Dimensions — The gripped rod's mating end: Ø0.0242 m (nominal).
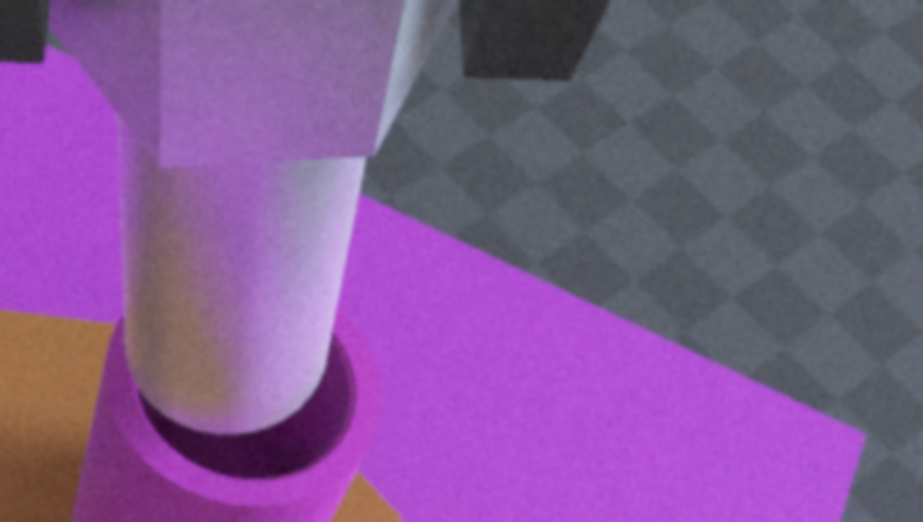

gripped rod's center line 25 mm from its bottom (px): (235, 226)
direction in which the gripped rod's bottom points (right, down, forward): [0.00, 0.40, 0.92]
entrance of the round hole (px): (244, 380)
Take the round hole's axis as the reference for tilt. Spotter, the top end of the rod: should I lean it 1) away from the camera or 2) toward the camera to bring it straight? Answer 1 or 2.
1
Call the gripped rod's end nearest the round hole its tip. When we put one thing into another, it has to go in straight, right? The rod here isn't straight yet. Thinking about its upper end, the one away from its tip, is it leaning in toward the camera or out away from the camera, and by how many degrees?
In toward the camera, 5 degrees.
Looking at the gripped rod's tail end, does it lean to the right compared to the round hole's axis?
no
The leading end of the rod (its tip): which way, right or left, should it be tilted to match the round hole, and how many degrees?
Left, 7°
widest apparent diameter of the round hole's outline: 218 px
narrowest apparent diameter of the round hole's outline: 183 px
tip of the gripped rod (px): (226, 343)
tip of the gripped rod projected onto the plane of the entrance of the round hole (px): (215, 376)
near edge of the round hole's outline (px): (214, 469)
